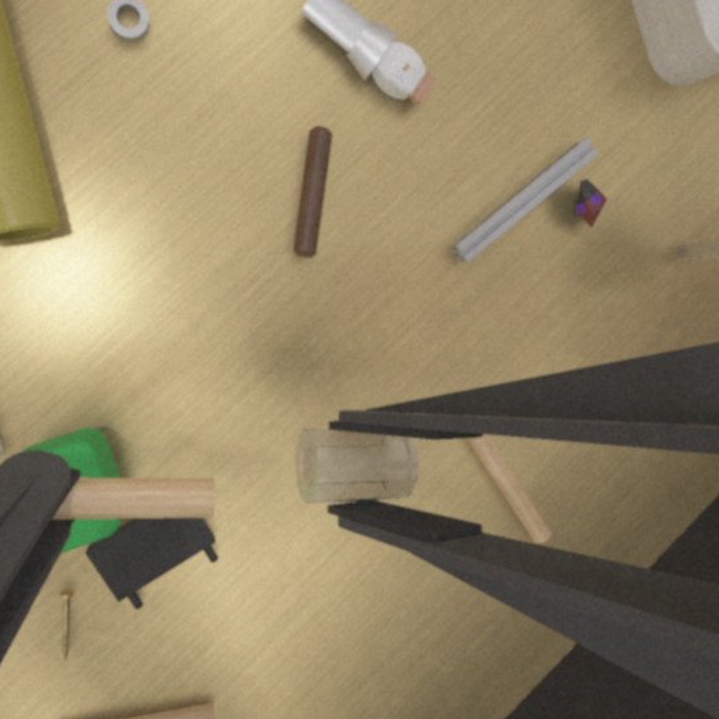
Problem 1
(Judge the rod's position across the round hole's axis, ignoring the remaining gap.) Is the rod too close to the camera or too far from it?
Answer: Too far
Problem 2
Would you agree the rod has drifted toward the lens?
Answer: No
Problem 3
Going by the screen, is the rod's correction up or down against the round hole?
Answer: The correction is up on the screen.
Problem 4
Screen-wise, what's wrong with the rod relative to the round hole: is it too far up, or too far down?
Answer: It's too far down on the screen.
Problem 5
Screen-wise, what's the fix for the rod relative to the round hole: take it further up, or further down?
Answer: Take it further up on the screen.
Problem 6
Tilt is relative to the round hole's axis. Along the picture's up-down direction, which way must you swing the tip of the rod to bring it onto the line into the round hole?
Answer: Upward
